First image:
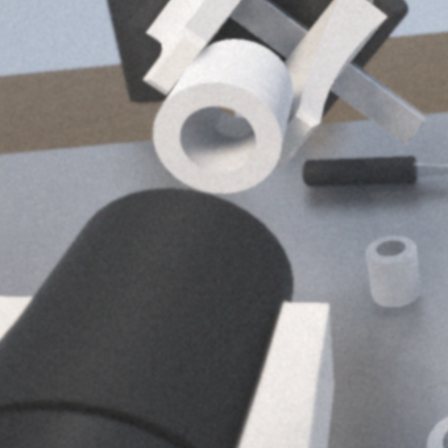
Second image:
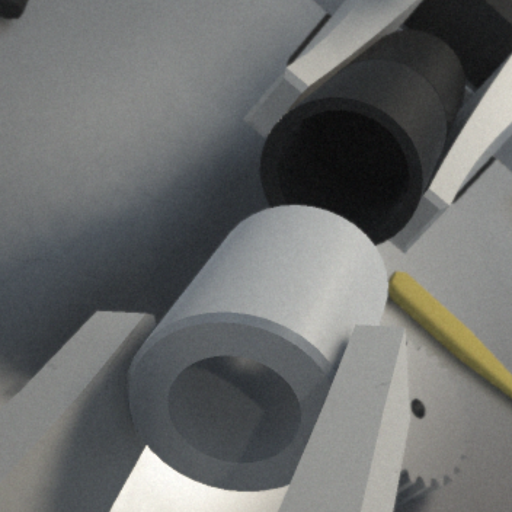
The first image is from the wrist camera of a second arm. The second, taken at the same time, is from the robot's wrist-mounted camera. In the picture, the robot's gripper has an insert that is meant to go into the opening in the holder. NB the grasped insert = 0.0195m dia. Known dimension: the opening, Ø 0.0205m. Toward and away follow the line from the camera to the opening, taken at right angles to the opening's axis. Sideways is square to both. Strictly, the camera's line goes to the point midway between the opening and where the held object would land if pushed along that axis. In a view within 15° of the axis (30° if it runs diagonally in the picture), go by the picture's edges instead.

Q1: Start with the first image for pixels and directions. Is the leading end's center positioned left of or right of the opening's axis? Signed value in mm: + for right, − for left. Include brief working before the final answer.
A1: Leading end at [218, 139], opening at [184, 278]
Gap along the axis ≈ 29.0 mm
Pushed straight in, it lands at [151, 268]
Its miss has a component of 34.9 px left
Scale that way ≈ 8.94 px/mm
Offset = 34.9 / 8.94 = 3.9 mm
Answer: -3.9
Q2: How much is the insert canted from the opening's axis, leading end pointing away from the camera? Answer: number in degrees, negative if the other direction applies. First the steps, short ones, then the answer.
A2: Leading end at [218, 139]
10 mm back along its center line: [230, 111]
If it were straight, that would be at [233, 109]
The difference has a component of 3.0 px farther from the camera
At about 5.13 px/mm, that's 3.0 / 5.13 = 0.6 mm
Its back end leans asin(0.6 / 10) = 3° that way, so its leading end points closer to the camera
Answer: -3
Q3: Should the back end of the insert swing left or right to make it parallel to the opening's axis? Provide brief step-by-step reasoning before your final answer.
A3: Leading end at [218, 139]
10 mm back along its center line: [230, 111]
If it were straight, that would be at [233, 109]
The difference has a component of 2.5 px left
At about 6.07 px/mm, that's 2.5 / 6.07 = 0.4 mm
Its back end leans asin(0.4 / 10) = 2° that way, so its leading end points right
Answer: Right
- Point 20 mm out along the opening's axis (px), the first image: [228, 181]
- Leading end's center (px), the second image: [302, 282]
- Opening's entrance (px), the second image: [341, 176]
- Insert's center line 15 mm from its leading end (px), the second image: [253, 374]
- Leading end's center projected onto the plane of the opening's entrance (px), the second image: [365, 184]
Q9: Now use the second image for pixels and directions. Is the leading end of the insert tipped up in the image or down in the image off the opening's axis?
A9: Up
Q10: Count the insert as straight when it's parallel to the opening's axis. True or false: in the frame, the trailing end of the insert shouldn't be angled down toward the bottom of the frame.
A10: True
